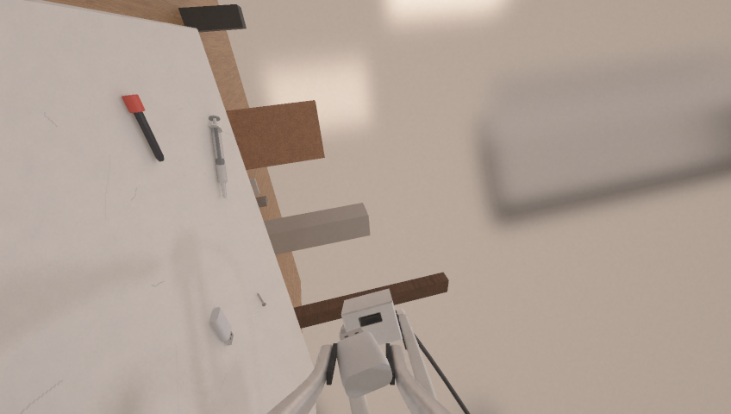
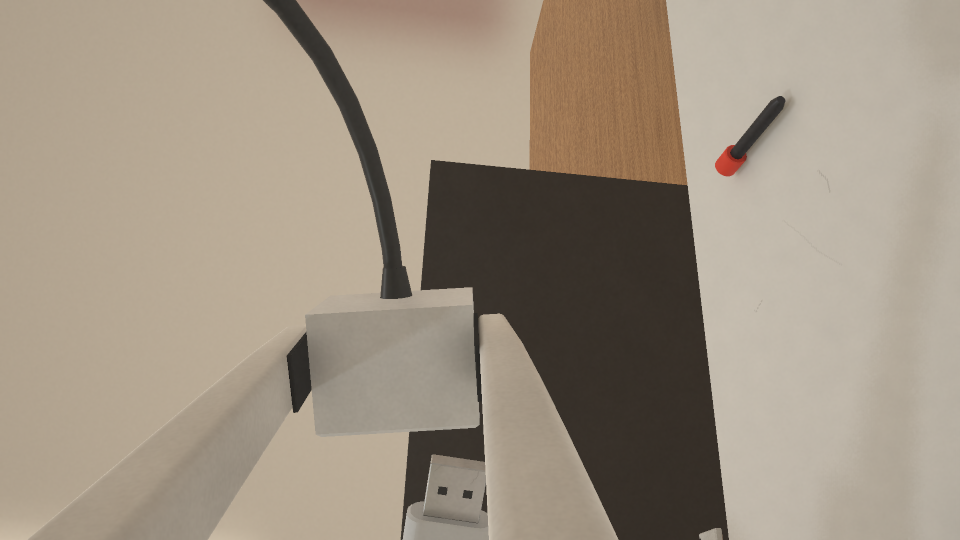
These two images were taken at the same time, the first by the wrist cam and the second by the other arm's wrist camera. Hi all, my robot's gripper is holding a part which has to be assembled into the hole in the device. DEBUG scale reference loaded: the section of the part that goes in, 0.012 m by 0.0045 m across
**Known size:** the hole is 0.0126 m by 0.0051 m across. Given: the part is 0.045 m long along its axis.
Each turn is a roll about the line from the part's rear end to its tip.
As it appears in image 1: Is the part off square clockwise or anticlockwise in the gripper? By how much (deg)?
anticlockwise, 15°
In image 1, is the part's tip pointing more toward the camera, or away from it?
away
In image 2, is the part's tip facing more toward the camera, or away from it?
toward
